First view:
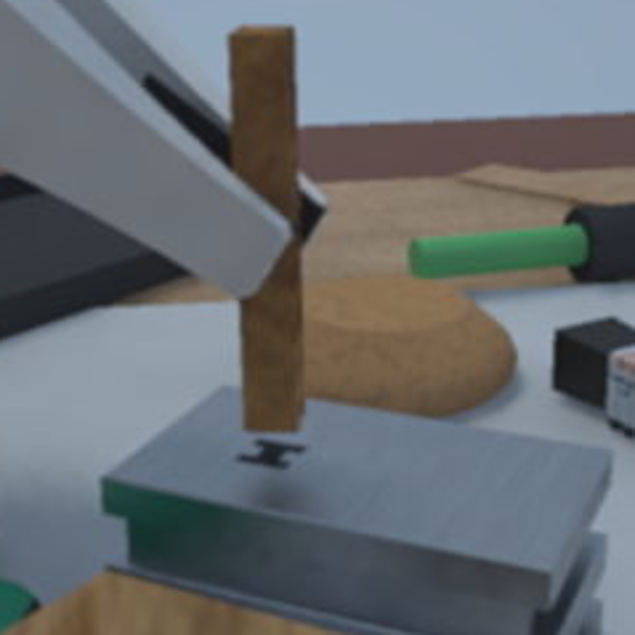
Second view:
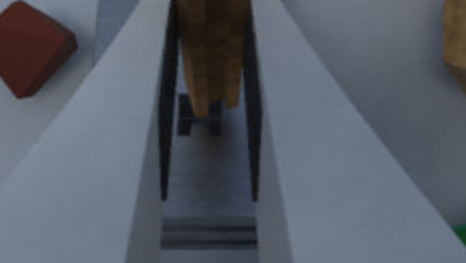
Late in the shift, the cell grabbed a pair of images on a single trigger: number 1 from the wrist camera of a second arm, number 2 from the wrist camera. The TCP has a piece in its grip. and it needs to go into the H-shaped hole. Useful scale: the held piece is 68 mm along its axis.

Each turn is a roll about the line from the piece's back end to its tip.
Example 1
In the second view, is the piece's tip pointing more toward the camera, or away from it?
Away
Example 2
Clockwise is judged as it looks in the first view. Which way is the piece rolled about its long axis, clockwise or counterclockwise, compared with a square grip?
Counterclockwise
